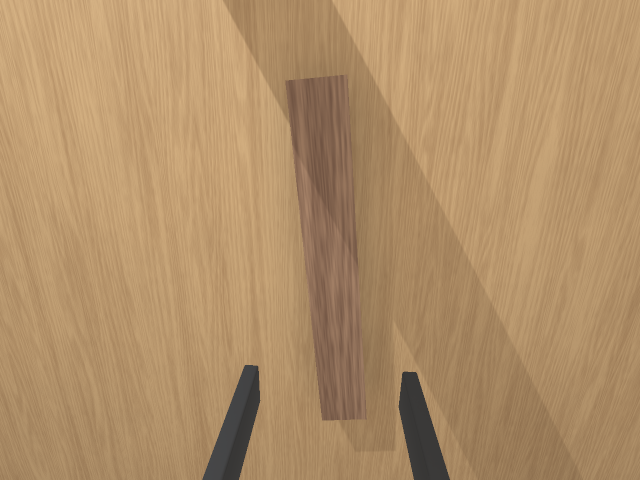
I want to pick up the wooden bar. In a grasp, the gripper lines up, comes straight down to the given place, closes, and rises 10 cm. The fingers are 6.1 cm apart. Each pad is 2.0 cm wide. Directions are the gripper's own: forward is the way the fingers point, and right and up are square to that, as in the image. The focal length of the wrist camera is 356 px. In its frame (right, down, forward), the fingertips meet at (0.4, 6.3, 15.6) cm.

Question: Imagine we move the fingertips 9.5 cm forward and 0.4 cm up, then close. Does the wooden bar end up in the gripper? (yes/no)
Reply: no
